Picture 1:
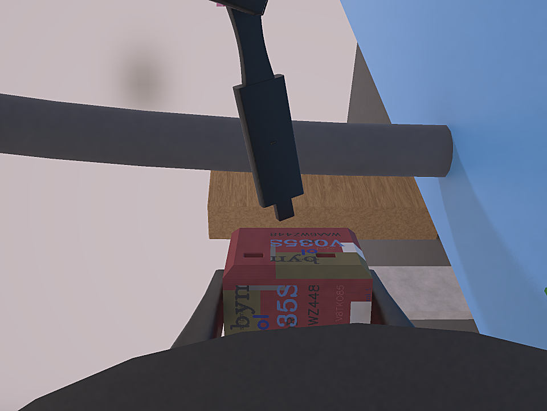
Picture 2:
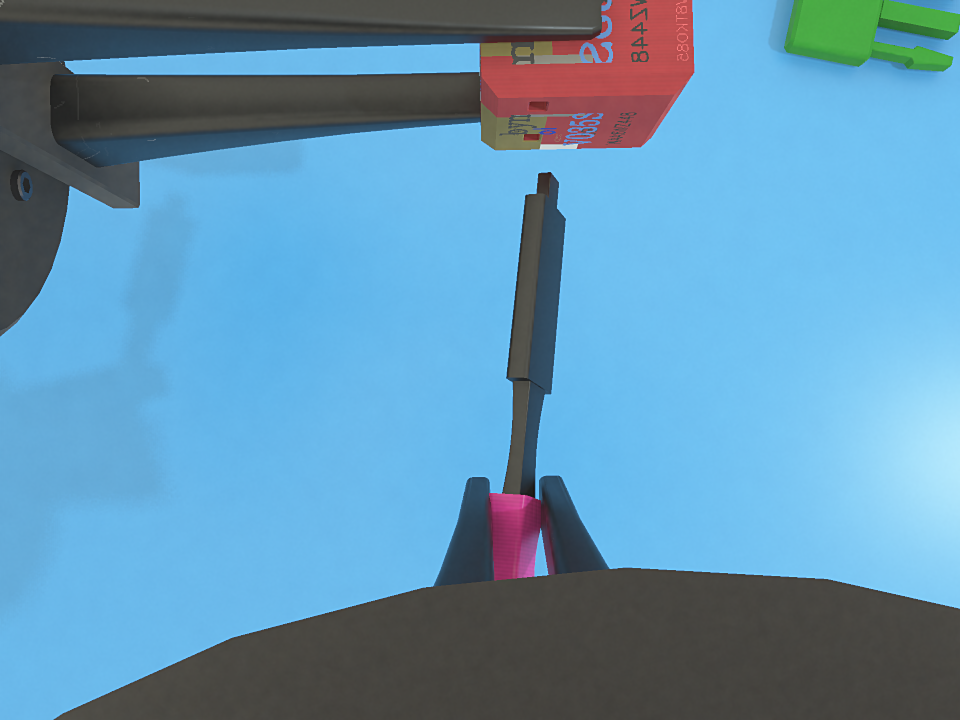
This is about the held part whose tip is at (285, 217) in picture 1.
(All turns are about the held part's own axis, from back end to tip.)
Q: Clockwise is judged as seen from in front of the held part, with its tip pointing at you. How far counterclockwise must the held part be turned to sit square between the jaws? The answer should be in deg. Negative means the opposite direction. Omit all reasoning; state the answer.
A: 23
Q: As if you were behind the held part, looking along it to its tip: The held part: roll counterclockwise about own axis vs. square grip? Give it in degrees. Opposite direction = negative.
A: 23
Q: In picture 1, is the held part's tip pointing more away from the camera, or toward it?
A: away
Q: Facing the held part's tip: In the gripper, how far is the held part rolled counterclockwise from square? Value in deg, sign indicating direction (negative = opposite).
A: -23
